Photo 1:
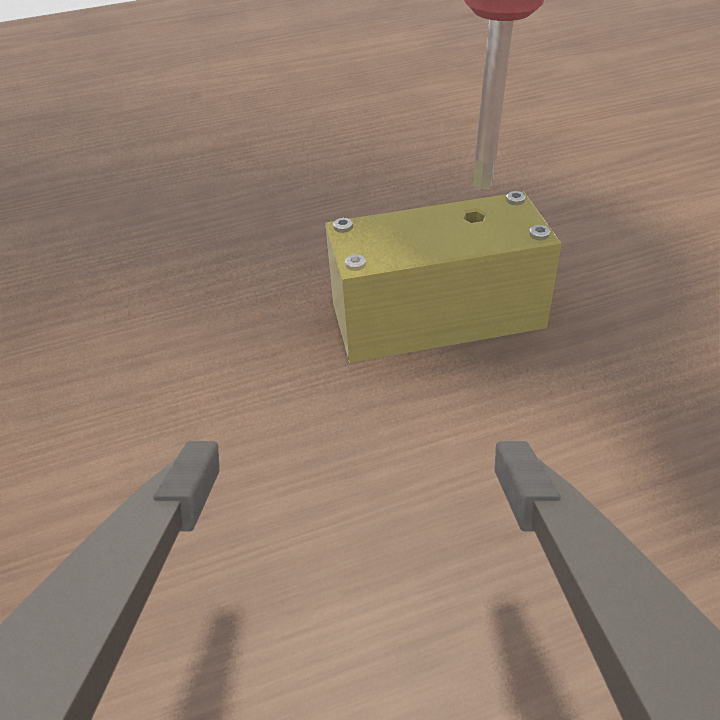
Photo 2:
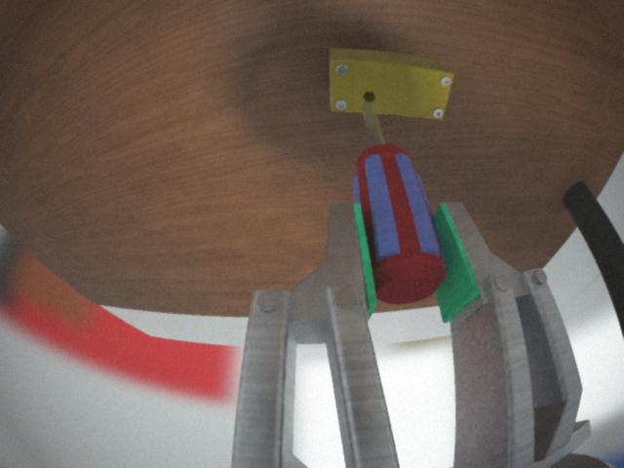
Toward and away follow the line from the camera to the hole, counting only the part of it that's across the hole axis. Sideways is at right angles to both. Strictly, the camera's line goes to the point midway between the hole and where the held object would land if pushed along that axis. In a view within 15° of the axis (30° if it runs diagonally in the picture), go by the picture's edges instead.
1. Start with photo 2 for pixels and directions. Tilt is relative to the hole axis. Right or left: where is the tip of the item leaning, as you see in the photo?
right

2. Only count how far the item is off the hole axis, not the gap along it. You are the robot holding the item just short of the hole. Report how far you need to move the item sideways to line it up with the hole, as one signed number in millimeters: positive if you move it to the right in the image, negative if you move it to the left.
+4 mm

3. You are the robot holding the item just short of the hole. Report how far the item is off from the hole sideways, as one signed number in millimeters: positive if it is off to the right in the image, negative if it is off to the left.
-4 mm

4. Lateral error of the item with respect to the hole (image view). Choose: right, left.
Left
